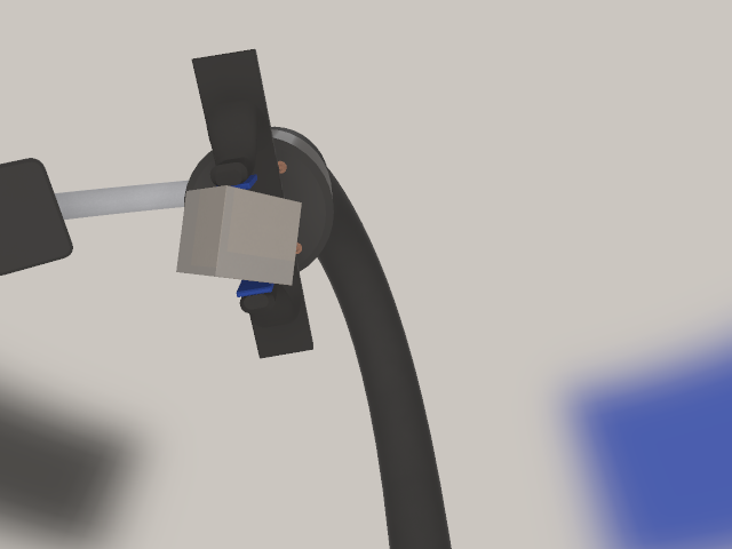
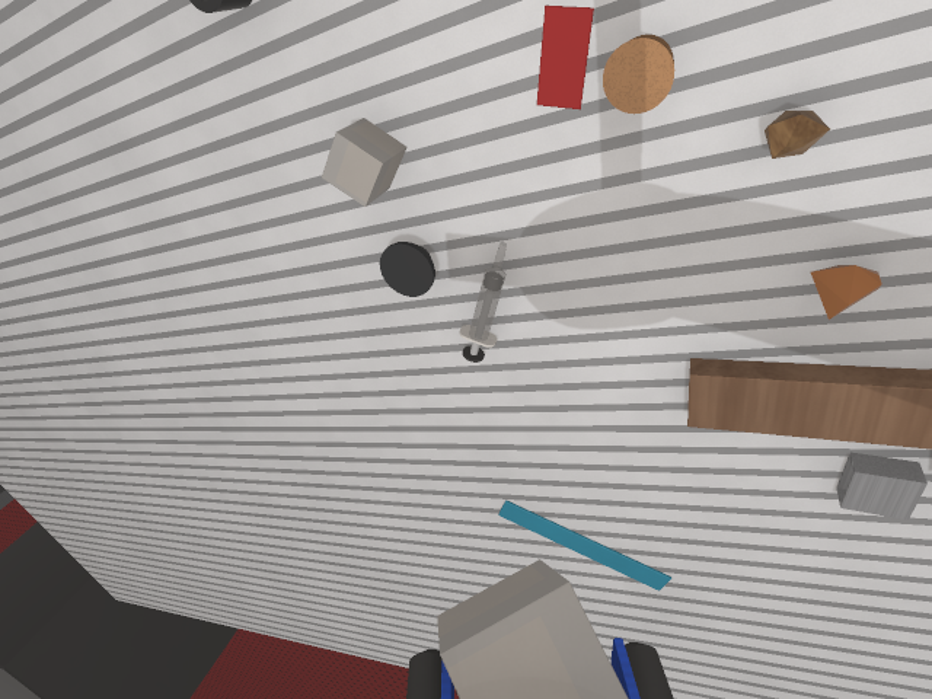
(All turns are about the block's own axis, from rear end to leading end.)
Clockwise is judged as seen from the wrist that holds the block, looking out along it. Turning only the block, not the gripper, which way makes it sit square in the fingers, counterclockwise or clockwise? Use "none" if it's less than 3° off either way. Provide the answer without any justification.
clockwise
